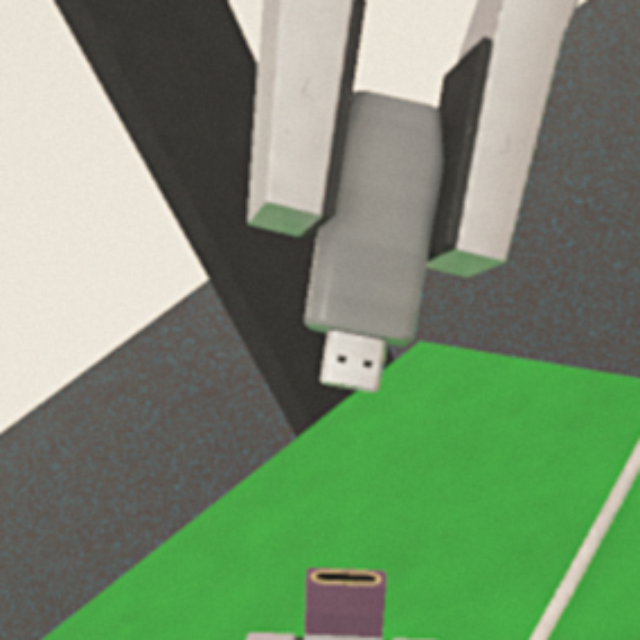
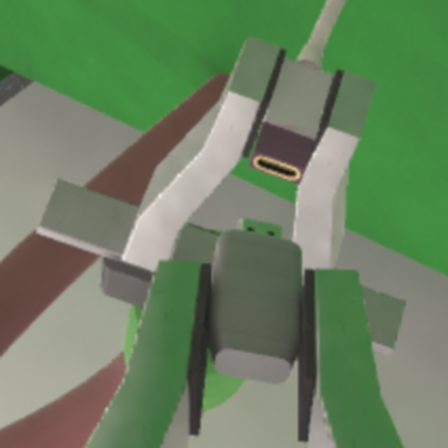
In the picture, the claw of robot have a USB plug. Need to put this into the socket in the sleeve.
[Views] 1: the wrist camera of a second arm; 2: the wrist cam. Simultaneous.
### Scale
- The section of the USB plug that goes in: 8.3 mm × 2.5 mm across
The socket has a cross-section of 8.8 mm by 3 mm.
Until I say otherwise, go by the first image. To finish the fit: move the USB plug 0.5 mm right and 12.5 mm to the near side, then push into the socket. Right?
No. Swing the USB plug's tail end 7° left and 21° to the near side, pivoting on its tip. Twist it 4° clockwise, as seen from its tail end. Then make that move, and push it straight in.
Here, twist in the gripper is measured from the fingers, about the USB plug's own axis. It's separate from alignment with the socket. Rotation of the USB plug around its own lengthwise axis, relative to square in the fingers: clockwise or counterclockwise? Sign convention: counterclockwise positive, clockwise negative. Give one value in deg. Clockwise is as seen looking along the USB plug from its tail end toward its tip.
-10
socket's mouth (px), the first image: (346, 577)
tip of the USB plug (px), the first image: (350, 387)
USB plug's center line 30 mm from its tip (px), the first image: (387, 153)
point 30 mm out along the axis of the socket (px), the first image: (355, 361)
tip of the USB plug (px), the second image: (260, 225)
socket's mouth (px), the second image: (276, 168)
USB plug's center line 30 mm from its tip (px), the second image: (253, 340)
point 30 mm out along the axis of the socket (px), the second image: (238, 290)
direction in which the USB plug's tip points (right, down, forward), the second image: [0.06, -0.67, 0.74]
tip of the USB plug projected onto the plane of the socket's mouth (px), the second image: (289, 129)
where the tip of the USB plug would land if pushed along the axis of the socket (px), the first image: (343, 541)
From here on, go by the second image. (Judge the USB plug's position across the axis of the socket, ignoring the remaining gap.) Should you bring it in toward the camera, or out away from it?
Out away from it
